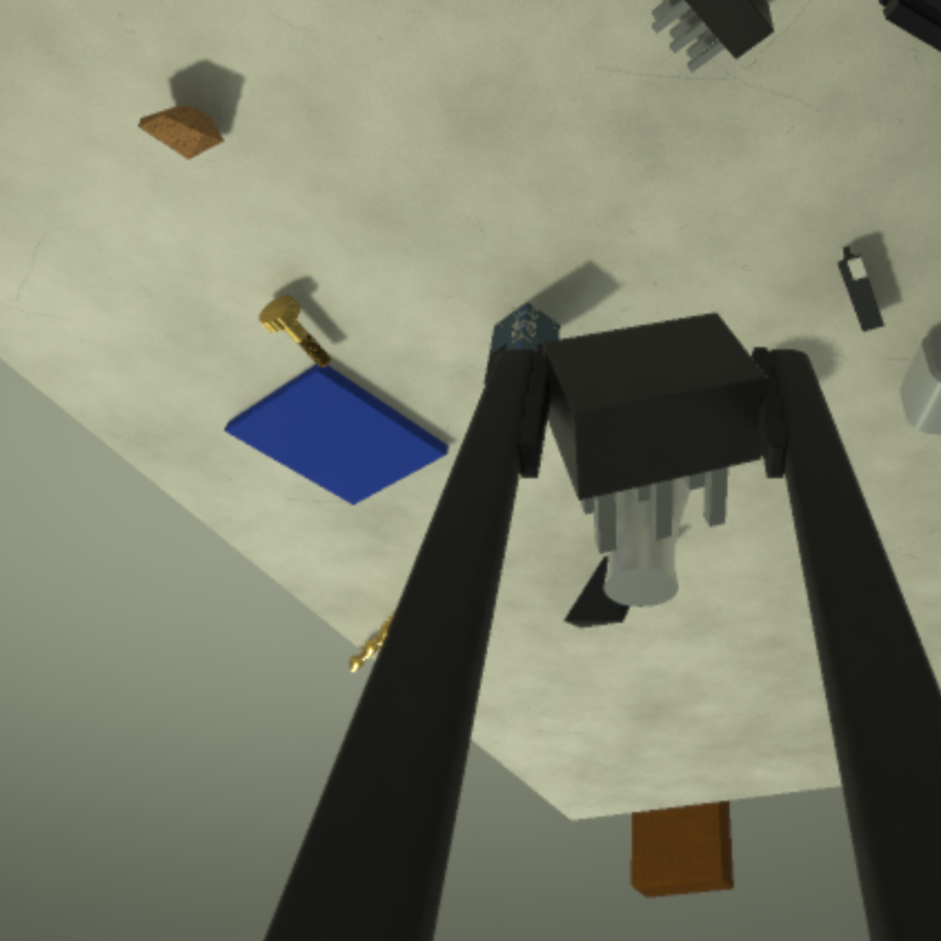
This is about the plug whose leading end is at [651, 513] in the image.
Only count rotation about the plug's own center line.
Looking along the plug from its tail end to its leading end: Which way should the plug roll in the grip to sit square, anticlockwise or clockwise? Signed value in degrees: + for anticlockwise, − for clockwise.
-19
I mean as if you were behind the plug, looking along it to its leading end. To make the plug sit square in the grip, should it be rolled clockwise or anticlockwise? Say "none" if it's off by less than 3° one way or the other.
clockwise
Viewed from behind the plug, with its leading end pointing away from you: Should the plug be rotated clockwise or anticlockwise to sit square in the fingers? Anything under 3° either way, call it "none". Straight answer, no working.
clockwise
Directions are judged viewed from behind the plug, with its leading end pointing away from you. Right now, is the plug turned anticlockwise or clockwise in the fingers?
anticlockwise
